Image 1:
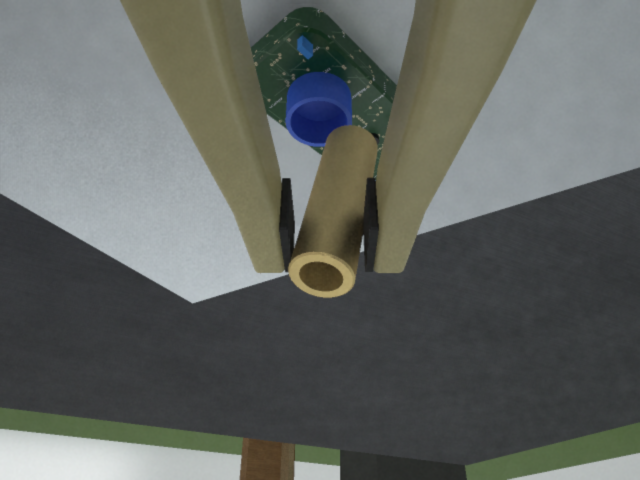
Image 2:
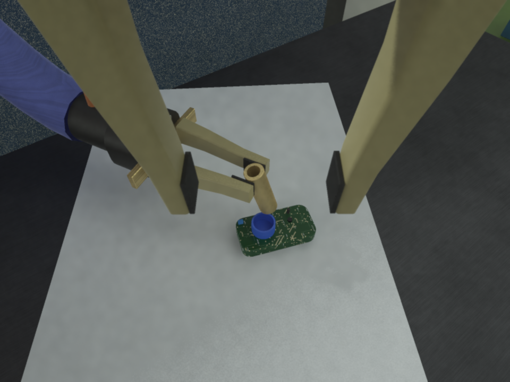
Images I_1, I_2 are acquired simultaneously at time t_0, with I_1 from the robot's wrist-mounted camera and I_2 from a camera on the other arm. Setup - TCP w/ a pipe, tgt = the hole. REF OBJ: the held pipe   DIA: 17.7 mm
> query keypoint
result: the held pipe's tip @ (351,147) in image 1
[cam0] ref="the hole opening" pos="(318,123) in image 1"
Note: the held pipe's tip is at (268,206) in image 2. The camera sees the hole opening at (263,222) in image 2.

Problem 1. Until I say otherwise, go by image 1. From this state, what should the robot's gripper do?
Tilt the pipe's rear end 9.5° right and 11.1° away from the camera, pivoting on its tip. Move the pipe 11.1 mm left. Then guide it straight in.
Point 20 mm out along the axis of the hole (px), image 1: (318,165)
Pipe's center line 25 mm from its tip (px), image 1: (340,194)
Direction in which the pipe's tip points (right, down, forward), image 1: [0.18, -0.70, 0.69]
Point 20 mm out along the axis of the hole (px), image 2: (264,210)
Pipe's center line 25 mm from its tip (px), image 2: (262,192)
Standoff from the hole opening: 12.5 mm
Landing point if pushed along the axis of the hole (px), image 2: (267,213)
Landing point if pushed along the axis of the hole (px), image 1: (350,121)
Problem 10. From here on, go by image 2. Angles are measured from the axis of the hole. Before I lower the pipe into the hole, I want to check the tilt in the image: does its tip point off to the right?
Yes
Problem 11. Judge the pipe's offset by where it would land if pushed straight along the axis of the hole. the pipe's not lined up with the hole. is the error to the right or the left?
to the right
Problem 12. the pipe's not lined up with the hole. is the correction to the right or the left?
to the left
